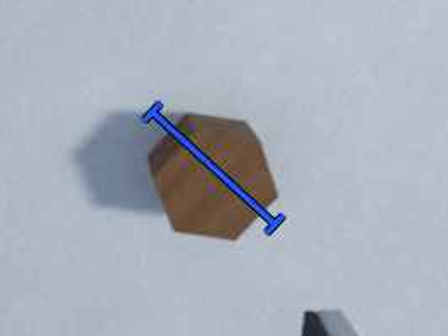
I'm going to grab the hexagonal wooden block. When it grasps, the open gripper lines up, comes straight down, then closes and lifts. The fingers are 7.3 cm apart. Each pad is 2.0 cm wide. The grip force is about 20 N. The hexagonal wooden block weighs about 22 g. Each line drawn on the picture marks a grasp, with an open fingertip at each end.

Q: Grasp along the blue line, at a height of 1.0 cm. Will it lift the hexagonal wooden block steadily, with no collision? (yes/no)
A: yes
